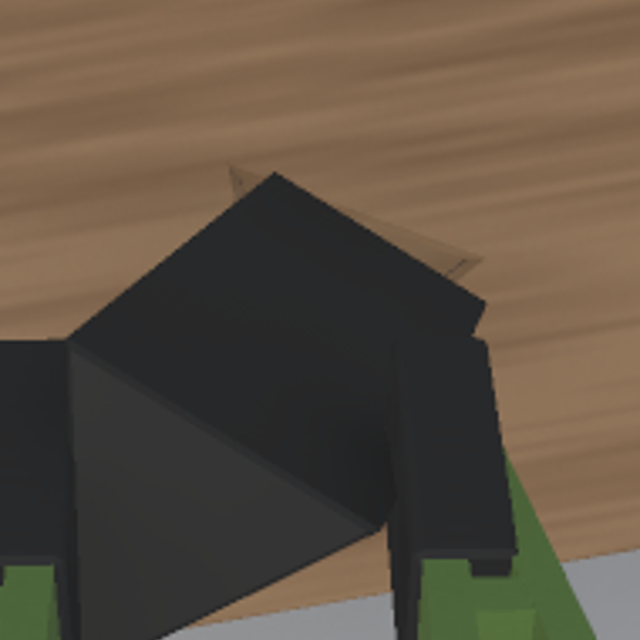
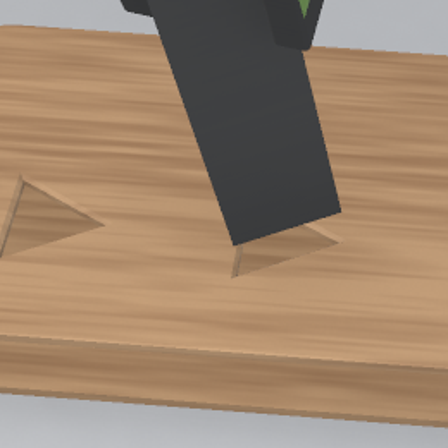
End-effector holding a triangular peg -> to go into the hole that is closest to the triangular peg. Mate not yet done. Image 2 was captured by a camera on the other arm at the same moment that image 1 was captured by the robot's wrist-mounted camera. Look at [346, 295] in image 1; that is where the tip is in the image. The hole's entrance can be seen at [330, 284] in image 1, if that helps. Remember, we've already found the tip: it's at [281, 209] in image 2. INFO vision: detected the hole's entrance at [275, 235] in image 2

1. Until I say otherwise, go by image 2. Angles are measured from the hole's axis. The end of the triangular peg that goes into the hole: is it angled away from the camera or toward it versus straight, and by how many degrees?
Toward the camera, 2°
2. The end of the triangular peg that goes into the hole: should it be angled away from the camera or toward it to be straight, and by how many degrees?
Away from the camera, 2°
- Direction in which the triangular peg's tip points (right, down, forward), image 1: [0.12, -0.27, 0.95]
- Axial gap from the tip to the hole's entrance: 8.7 mm
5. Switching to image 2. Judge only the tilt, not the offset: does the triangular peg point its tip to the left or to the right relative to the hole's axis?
Right
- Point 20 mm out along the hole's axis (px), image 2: [272, 173]
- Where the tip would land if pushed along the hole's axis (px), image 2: [282, 235]
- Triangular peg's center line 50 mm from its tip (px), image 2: [228, 33]
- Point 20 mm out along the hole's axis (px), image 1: [332, 320]
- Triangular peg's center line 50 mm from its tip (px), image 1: [247, 423]
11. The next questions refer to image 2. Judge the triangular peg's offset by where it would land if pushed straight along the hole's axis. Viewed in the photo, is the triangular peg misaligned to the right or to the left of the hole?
Right
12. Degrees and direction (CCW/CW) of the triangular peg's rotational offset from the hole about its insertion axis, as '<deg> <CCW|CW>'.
10 CW
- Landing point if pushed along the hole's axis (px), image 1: [345, 281]
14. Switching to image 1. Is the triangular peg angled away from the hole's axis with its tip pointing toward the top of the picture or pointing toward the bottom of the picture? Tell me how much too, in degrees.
Up, 2°
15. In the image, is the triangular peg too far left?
No
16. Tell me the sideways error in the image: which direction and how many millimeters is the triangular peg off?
Right, 1.6 mm
